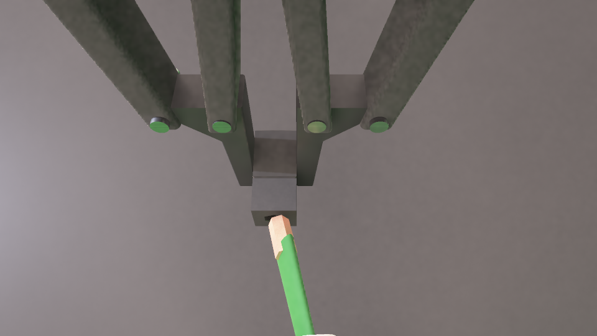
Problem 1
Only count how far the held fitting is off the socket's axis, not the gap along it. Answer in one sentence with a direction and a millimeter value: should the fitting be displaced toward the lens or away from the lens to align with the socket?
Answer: It should be displaced 3.8 mm away from the lens.

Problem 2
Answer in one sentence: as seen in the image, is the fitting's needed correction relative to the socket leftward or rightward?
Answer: Its needed correction is leftward.

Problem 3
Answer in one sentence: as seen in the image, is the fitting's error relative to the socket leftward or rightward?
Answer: Its error is rightward.

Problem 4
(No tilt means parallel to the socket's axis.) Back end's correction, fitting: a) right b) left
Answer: b

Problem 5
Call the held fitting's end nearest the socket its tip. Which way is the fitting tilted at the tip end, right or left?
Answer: Left

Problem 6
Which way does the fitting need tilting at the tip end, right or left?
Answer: Right

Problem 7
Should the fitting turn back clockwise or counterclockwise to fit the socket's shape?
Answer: counterclockwise

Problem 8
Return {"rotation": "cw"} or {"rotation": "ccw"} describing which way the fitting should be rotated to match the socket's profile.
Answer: {"rotation": "ccw"}

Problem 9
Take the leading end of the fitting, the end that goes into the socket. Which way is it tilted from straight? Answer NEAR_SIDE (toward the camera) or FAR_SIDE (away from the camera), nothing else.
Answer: FAR_SIDE
